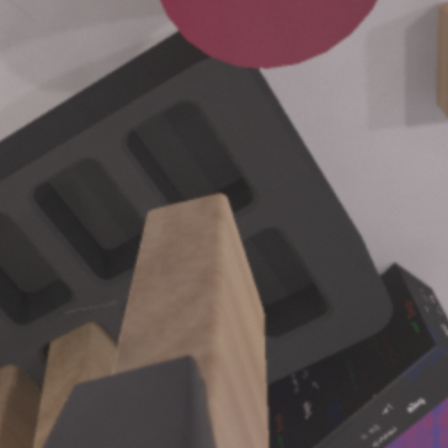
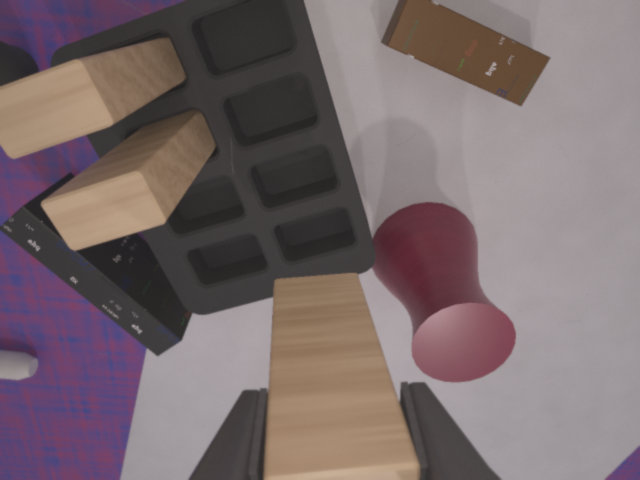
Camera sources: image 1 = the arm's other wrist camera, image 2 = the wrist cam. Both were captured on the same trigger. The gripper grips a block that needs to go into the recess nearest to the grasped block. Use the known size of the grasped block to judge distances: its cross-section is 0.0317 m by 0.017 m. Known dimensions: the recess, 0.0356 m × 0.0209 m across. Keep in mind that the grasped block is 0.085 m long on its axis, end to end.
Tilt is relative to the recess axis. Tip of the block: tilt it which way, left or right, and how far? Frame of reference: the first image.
6° to the left
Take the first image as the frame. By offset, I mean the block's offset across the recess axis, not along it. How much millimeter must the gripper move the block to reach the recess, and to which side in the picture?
1 mm to the left
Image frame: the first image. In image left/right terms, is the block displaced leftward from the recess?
No
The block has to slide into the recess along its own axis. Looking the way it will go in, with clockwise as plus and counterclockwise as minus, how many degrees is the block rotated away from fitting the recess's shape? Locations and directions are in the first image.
+14°
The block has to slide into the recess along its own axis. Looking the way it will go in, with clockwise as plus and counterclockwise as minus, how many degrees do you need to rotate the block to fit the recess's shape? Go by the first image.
-14°
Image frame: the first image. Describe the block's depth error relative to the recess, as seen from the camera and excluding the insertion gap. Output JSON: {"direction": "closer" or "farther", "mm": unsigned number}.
{"direction": "closer", "mm": 1}
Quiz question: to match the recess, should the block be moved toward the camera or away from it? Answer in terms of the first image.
Away from it
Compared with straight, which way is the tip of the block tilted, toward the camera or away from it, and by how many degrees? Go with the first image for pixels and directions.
Away from the camera, 3°
